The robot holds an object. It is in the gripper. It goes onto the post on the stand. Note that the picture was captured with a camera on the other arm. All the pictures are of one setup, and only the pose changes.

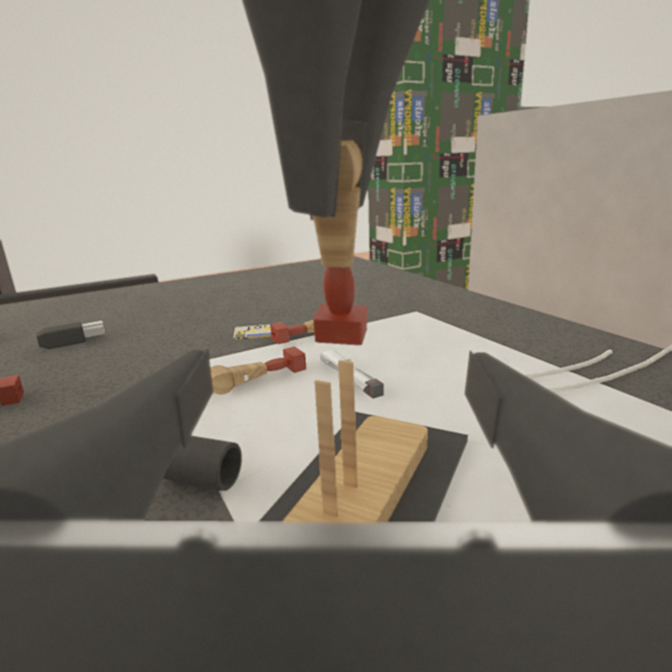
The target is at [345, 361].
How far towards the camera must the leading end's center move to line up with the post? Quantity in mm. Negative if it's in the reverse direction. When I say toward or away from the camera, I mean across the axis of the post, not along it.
3.1

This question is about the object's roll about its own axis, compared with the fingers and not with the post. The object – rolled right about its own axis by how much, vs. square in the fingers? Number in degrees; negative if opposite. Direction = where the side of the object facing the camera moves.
14

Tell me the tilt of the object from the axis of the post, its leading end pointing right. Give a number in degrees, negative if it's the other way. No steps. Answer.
0
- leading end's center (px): [341, 336]
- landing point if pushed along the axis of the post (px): [342, 358]
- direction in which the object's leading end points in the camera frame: [0.04, 0.87, 0.49]

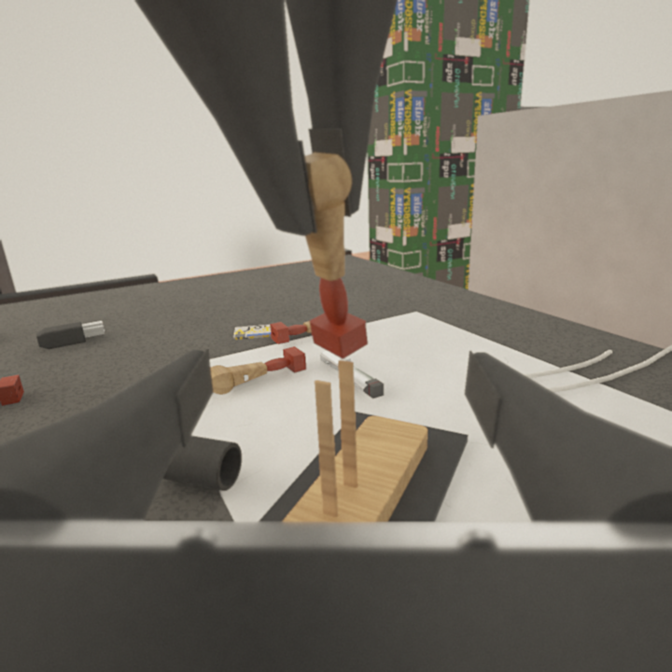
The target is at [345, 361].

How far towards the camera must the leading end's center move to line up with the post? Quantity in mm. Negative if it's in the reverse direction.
3.1

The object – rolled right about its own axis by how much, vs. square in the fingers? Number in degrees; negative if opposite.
-6

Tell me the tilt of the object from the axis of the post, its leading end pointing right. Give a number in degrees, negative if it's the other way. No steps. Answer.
5
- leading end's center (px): [340, 343]
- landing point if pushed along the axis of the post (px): [341, 358]
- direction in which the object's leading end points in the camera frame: [0.12, 0.85, 0.52]

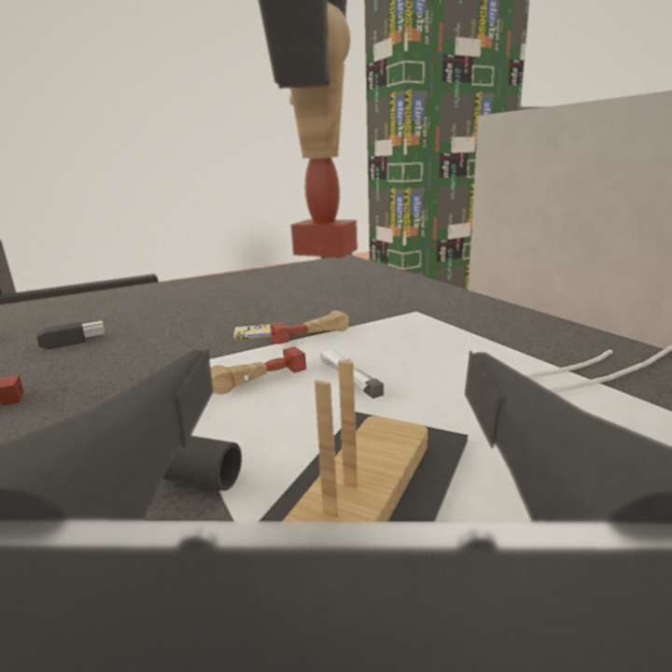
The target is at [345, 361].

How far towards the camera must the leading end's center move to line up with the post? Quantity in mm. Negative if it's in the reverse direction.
-8.5

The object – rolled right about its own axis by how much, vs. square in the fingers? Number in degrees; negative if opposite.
-15

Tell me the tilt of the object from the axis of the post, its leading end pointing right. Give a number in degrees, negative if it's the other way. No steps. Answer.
0
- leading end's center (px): [325, 252]
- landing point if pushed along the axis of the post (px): [331, 372]
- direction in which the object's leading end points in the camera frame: [0.04, 0.93, 0.36]

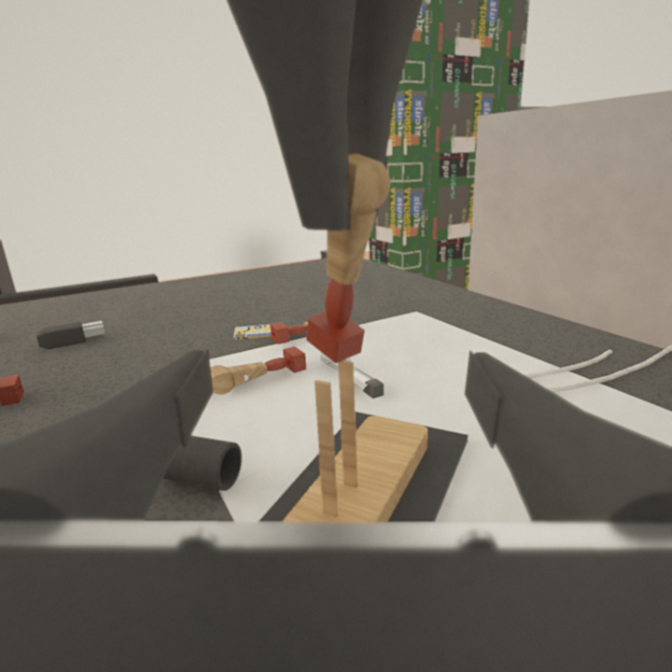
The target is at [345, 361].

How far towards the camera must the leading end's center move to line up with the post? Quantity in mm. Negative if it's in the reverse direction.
1.2

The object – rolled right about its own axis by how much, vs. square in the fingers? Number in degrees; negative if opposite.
-22

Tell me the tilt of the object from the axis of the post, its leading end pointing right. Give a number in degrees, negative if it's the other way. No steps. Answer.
-8
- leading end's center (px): [333, 346]
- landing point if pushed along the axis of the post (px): [334, 360]
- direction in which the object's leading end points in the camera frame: [-0.11, 0.84, 0.54]

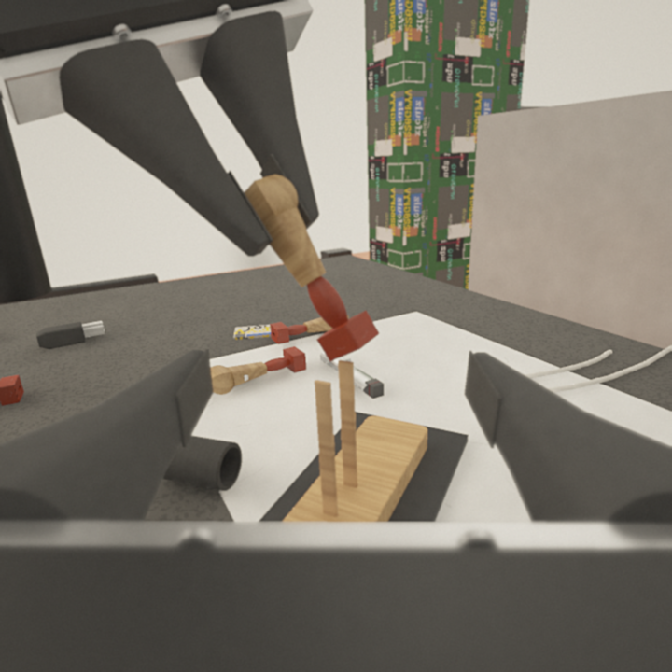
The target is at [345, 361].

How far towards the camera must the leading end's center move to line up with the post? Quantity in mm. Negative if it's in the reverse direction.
-1.6

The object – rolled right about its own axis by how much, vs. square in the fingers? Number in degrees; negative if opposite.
16

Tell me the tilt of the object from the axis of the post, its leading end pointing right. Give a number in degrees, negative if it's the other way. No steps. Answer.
29
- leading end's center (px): [354, 348]
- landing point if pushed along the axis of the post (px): [355, 363]
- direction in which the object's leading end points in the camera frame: [0.51, 0.85, 0.09]

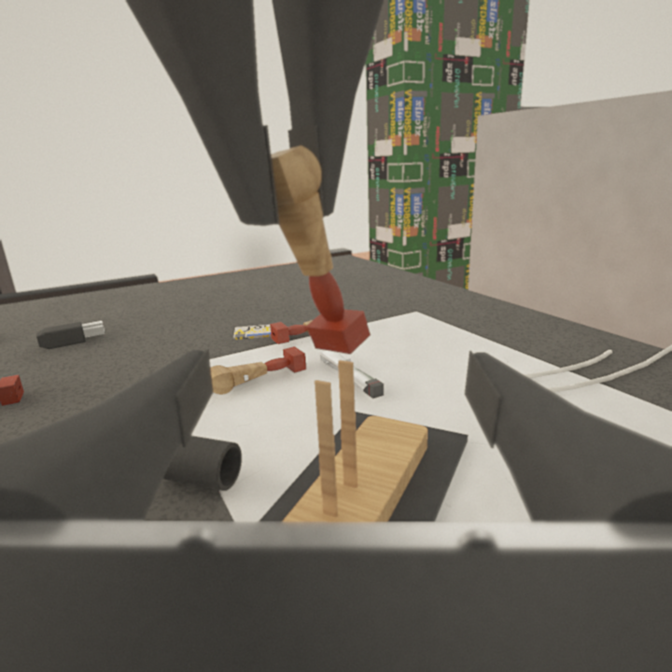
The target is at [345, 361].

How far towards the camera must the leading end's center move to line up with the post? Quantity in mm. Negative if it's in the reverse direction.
-1.9

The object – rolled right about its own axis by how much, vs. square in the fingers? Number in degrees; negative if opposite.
8

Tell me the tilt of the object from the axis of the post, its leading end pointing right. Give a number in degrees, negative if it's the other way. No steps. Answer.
15
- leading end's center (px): [342, 342]
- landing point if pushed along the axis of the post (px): [343, 364]
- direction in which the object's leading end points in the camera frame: [0.29, 0.84, 0.46]

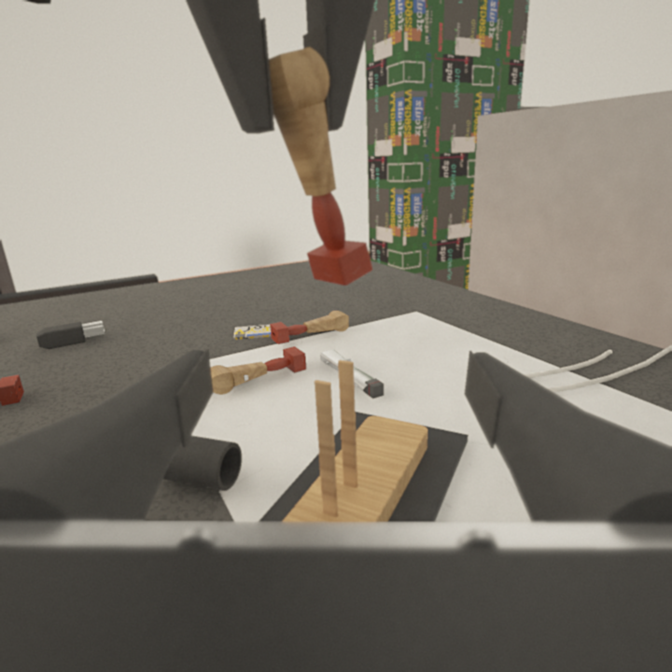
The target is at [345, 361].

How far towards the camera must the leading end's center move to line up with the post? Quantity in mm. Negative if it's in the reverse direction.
-1.8

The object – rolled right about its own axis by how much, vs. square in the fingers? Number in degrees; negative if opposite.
12

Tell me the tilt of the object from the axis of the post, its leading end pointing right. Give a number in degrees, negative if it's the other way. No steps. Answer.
12
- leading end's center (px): [343, 274]
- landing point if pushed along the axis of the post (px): [346, 363]
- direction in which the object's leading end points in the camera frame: [0.25, 0.85, 0.46]

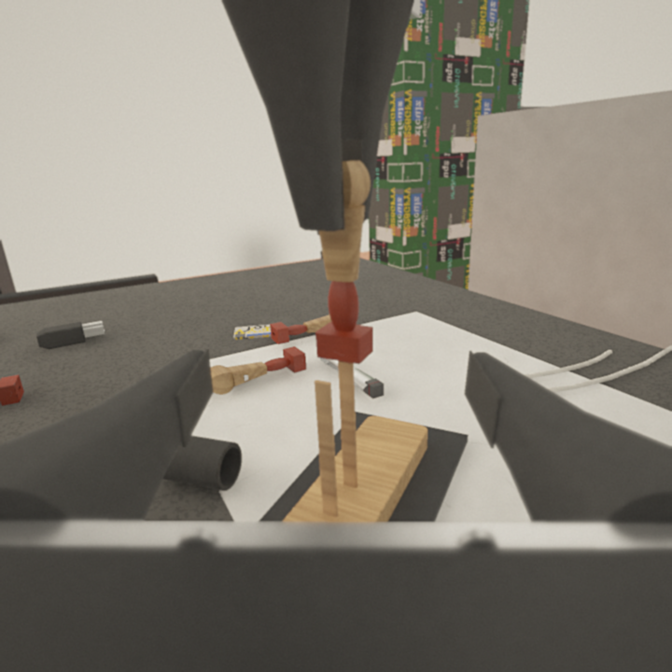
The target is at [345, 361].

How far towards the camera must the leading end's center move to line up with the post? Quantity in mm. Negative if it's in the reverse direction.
0.0

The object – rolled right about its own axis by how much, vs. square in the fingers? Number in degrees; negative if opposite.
0

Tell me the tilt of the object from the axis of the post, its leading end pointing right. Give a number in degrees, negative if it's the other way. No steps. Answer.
0
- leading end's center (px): [345, 354]
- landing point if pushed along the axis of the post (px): [345, 361]
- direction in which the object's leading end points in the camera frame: [0.04, 0.94, 0.35]
